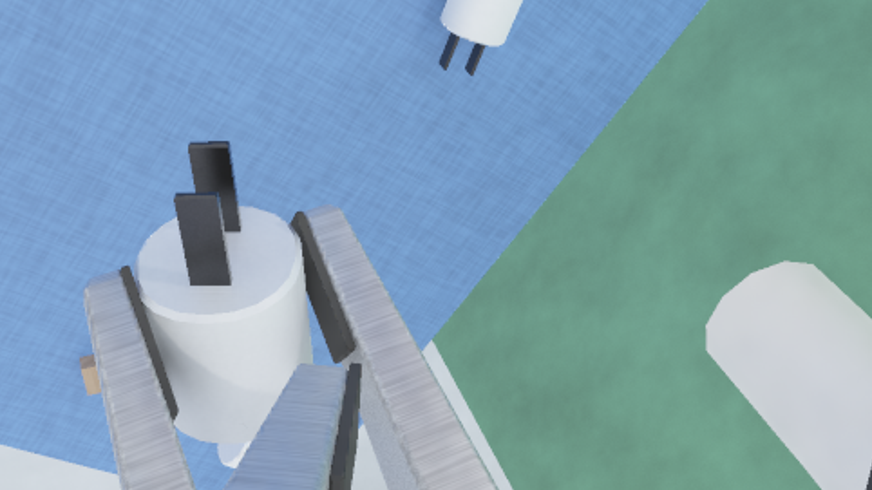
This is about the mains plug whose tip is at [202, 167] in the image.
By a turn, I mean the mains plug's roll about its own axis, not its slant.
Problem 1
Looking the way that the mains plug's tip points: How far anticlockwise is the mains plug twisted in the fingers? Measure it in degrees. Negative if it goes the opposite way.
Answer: +27

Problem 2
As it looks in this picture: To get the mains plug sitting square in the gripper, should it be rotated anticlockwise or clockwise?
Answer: Anticlockwise

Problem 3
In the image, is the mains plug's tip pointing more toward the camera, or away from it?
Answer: Toward

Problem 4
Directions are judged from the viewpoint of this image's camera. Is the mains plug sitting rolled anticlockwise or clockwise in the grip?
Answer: Clockwise

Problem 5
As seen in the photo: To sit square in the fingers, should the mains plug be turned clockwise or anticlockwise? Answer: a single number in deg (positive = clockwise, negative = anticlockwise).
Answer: -27
